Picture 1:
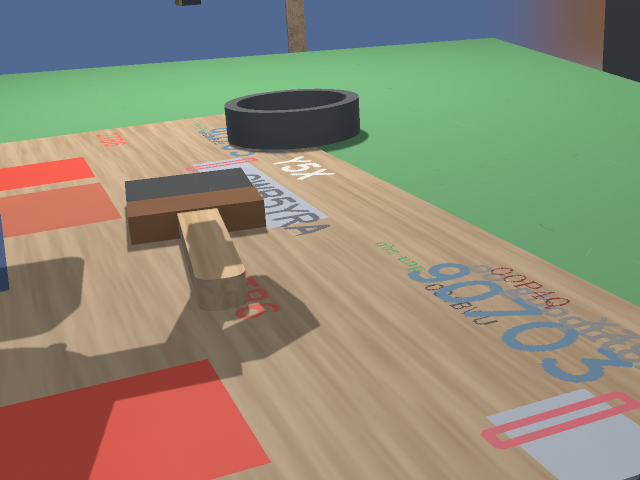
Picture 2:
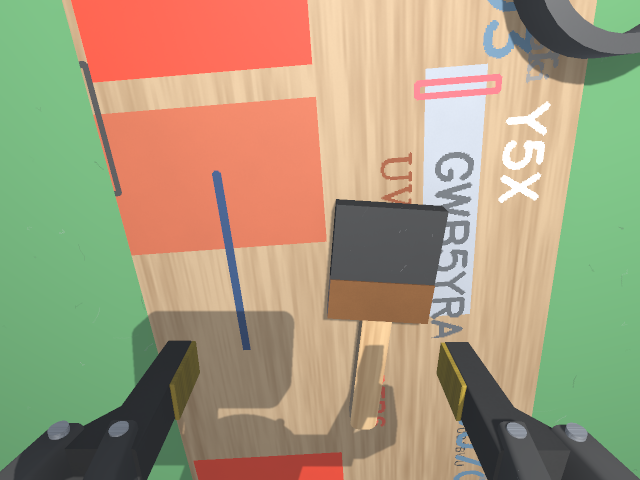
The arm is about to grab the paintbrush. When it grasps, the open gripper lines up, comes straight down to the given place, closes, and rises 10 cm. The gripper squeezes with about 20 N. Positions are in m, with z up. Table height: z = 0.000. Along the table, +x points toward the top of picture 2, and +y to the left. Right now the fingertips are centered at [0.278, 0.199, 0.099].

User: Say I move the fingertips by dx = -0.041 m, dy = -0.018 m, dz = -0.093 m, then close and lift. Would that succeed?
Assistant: No.
